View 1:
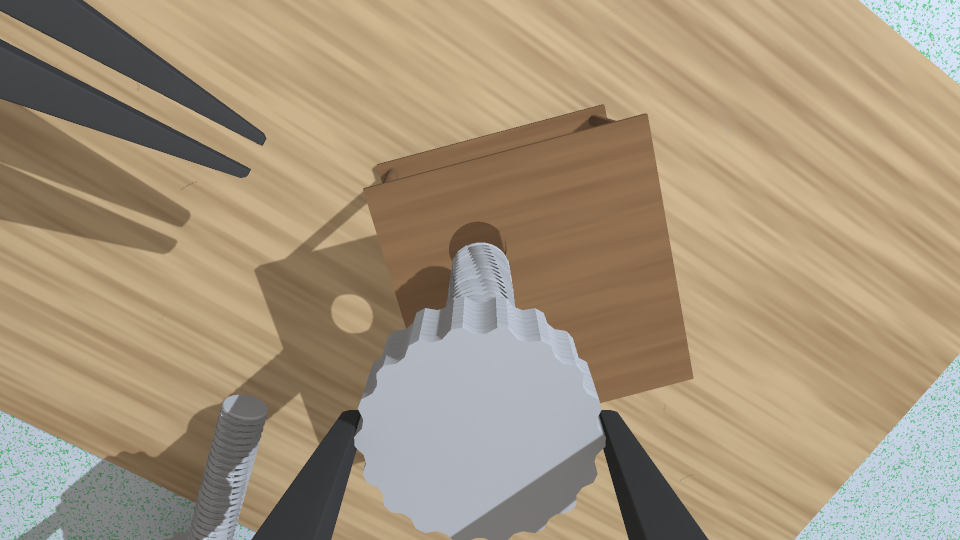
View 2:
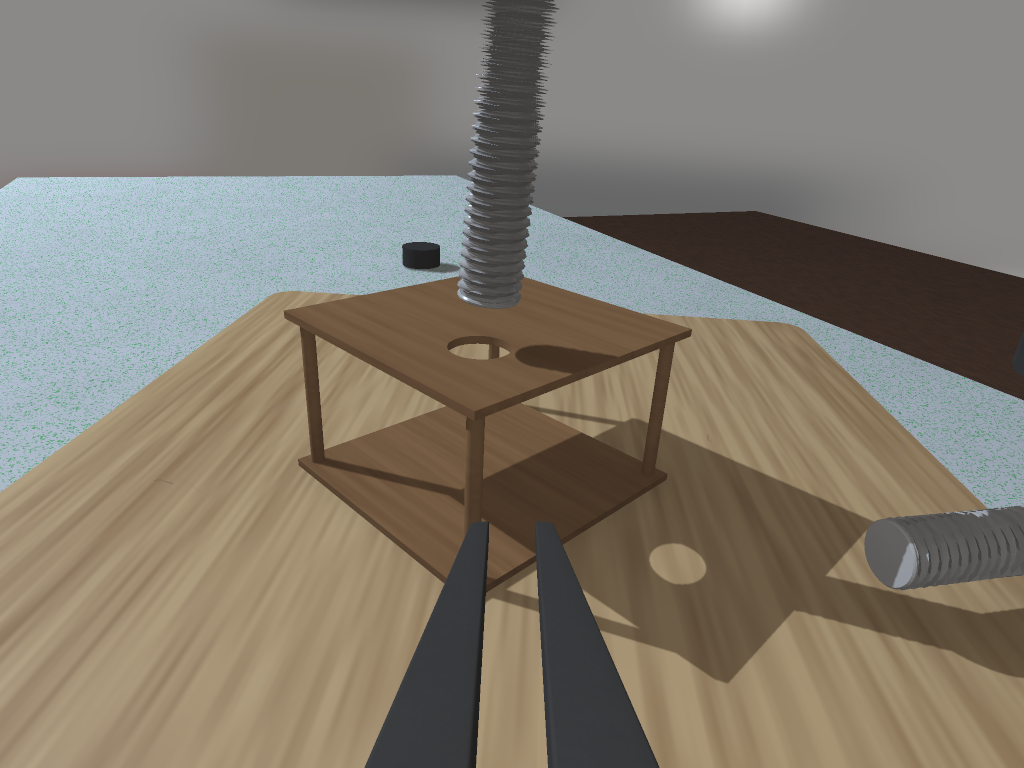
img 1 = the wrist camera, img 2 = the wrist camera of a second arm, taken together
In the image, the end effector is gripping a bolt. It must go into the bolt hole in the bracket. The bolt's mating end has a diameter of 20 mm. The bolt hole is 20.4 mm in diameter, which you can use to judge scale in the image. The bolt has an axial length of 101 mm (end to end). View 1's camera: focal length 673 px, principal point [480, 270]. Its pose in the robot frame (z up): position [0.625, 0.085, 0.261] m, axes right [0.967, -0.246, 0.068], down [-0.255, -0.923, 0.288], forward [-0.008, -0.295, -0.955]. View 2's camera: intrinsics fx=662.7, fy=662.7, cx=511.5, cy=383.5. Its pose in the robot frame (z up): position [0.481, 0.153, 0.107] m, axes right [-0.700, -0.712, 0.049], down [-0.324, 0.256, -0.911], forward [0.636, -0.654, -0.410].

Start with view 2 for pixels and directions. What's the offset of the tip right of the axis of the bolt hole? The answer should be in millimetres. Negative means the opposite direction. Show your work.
Tip at [488, 298], bolt hole at [479, 347]
Gap along the axis ≈ 15.7 mm
Pushed straight in, it lands at [486, 346]
Its miss has a component of 7.1 px right
Scale that way ≈ 3.18 px/mm
Offset = 7.1 / 3.18 = 2.2 mm
So: 2.2
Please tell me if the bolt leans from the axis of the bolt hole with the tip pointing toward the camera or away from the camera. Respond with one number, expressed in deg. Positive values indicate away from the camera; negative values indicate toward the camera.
2
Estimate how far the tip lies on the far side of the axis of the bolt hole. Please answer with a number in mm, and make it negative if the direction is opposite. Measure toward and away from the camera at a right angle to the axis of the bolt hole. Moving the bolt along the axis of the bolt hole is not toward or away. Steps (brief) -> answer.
View 2: tip at [488, 298], bolt hole at [479, 347]
View 1: tip at [480, 269], bolt hole at [477, 249]
Let g be the gap along the axis, d the offset away from view 2's camera, and s the offset to the right in view 2
s ≈ 2.2 mm
In view 2 it looks 15.1 mm out along the axis: 0.93 g + 0.36 d = 15.1
In view 1 it looks -0.6 mm across the axis (right is positive): 0.74 d - 0.67 s = -0.6
Solving: g = 15.8 mm, d = 1.2 mm
So: 1.2
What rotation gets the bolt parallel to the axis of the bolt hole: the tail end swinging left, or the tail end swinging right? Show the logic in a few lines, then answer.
Tip at [488, 298]
50 mm back along its center line: [507, 124]
If it were straight, that would be at [494, 123]
The difference has a component of 12.8 px right
At about 3.65 px/mm, that's 12.8 / 3.65 = 3.5 mm
Its tail end leans asin(3.5 / 50) = 4° that way, so its tip points left
So: Left
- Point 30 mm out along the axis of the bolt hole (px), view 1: [483, 274]
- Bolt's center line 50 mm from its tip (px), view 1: [480, 331]
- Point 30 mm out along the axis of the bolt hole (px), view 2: [482, 252]
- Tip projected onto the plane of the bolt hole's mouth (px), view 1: [477, 256]
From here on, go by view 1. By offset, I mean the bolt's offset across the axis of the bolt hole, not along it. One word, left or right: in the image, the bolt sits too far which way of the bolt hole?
left
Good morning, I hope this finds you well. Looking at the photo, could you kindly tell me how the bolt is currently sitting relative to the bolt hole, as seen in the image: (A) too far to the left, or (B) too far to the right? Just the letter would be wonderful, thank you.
A
